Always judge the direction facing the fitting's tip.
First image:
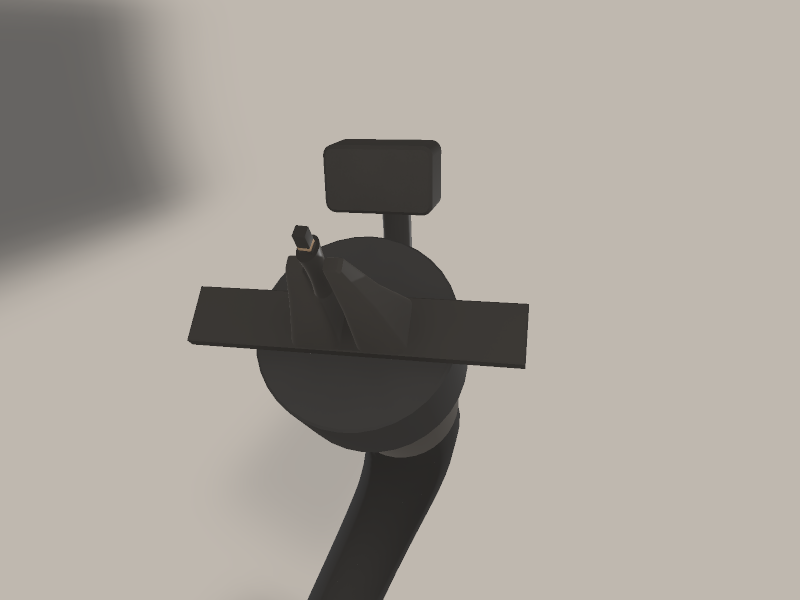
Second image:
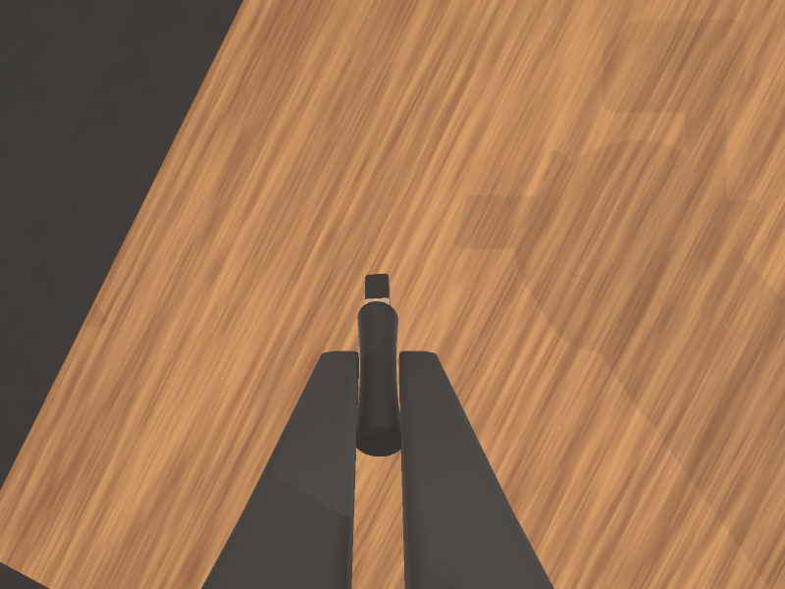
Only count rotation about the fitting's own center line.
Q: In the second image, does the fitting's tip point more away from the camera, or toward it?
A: Away
